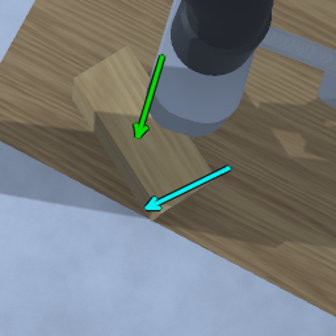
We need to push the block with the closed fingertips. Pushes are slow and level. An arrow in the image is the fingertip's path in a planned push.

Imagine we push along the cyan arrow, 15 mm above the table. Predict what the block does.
It slides, and turns clockwise by about 40° (seen from above).
